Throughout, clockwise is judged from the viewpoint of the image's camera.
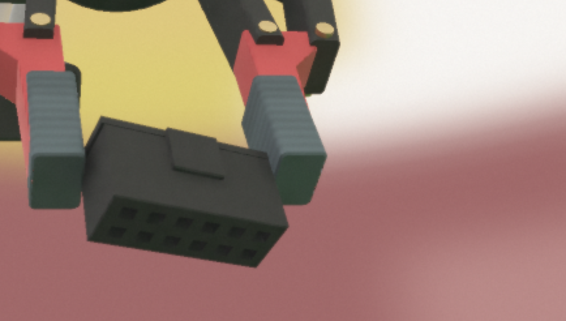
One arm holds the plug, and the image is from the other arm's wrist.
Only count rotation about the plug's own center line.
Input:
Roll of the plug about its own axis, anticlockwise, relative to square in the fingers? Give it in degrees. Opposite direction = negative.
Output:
-16

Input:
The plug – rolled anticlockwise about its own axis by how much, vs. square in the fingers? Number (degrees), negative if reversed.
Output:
-16
